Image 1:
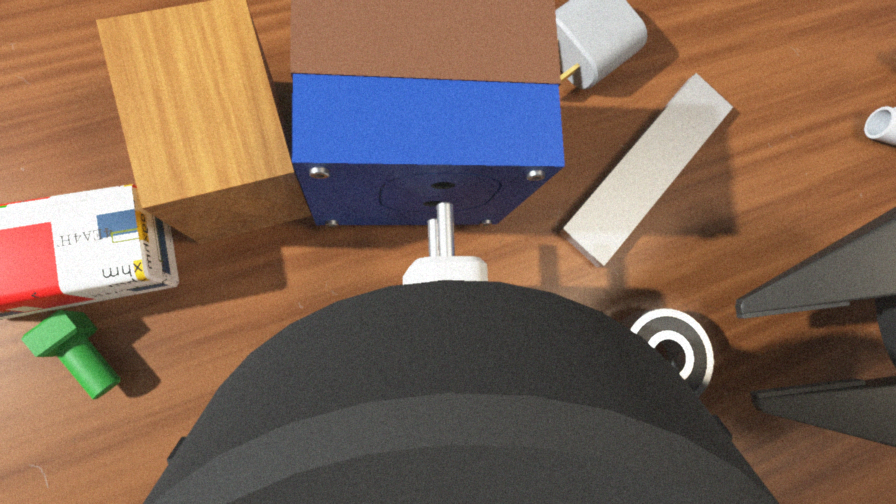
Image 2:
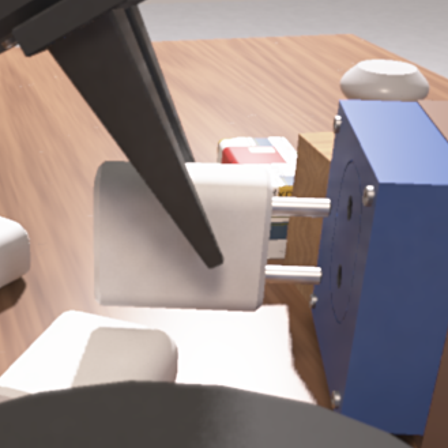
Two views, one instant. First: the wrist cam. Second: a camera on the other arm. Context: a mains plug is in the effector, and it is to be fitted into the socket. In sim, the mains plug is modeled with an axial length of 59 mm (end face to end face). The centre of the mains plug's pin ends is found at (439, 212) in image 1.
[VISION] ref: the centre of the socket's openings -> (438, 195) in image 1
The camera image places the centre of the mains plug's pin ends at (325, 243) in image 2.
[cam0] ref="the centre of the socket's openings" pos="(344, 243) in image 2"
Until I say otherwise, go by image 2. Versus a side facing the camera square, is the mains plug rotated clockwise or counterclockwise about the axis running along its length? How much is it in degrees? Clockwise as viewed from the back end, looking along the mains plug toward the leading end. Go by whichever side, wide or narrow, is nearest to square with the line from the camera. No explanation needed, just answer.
24 degrees clockwise
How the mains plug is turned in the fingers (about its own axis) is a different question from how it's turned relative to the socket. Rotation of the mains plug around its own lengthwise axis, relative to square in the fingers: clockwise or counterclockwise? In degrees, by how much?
9 degrees clockwise
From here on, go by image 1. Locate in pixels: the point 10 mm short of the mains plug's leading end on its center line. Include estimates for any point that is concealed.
(440, 247)
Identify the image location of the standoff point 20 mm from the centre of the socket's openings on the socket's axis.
(440, 265)
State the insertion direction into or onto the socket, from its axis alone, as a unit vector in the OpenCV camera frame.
[-0.04, -0.99, 0.16]
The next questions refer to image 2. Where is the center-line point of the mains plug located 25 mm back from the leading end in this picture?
(227, 239)
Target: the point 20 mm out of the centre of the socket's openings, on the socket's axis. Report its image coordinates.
(265, 239)
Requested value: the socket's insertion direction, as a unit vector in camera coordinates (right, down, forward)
[1.00, 0.05, -0.05]
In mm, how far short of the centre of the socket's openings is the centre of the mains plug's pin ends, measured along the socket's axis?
5 mm
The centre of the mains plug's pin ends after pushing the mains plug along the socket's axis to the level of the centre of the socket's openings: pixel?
(344, 244)
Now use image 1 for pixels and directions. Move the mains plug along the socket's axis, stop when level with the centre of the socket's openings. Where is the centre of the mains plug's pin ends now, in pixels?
(438, 195)
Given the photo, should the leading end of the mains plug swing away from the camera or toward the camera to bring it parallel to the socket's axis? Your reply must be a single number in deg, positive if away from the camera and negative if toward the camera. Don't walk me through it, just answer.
0
